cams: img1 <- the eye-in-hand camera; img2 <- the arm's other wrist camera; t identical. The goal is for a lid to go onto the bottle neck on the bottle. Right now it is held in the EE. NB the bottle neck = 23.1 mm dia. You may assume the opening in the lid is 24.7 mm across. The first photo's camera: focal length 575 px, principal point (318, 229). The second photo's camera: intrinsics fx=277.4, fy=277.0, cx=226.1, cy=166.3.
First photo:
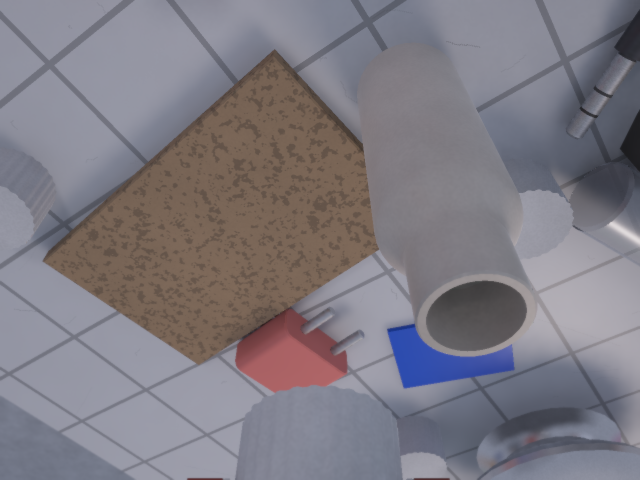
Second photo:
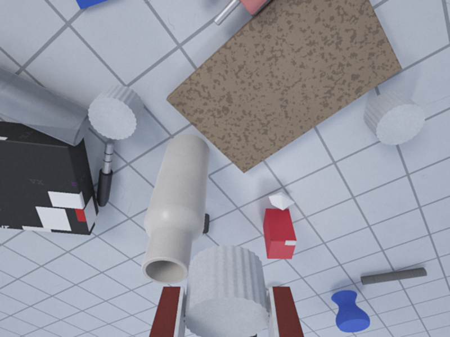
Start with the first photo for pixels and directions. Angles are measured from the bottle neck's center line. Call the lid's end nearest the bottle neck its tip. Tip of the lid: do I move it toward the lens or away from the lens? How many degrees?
Away from the lens, 2°
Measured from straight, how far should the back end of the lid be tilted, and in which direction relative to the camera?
2°, toward the camera
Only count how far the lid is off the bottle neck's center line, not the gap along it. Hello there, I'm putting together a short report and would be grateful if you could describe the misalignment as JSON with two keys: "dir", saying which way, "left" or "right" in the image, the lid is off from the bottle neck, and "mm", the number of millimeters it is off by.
{"dir": "left", "mm": 32.6}
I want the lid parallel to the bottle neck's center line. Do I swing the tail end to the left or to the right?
right
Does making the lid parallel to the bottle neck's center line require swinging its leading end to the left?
yes
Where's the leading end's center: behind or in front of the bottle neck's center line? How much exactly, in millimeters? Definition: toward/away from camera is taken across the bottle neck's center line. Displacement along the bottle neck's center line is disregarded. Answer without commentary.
14.6 mm behind
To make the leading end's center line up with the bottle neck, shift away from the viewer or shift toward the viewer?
toward
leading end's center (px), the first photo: (320, 431)
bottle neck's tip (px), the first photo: (476, 317)
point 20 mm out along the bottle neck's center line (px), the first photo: (502, 406)
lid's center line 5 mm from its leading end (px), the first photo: (319, 455)
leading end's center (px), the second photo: (225, 269)
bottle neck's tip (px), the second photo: (165, 271)
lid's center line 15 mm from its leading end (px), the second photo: (226, 304)
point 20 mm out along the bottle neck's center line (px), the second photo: (156, 313)
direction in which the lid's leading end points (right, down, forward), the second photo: [-0.02, -0.56, 0.83]
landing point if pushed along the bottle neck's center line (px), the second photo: (225, 246)
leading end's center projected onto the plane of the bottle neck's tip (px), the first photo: (319, 384)
